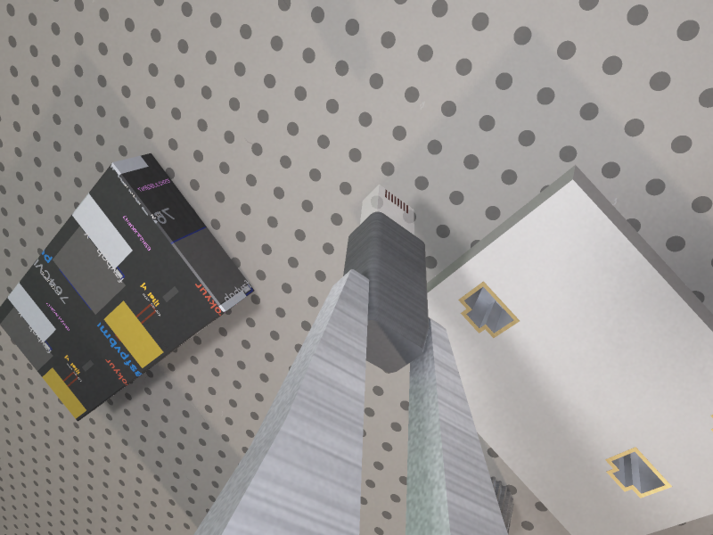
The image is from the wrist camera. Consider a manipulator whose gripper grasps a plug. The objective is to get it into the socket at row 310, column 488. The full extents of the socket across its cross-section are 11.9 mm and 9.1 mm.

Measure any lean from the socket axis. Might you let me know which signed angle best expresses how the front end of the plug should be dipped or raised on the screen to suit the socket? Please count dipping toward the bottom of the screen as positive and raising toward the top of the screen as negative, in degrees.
+18°

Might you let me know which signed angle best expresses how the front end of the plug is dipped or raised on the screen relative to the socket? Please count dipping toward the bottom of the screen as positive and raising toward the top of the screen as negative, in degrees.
-18°

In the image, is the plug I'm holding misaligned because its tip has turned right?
No

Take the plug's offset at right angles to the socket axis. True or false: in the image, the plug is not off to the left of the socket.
False

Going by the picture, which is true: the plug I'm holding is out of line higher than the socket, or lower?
higher

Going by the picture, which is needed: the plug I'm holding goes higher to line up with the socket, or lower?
lower

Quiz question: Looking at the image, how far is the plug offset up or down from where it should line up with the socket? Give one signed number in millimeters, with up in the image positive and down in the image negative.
+26.6 mm
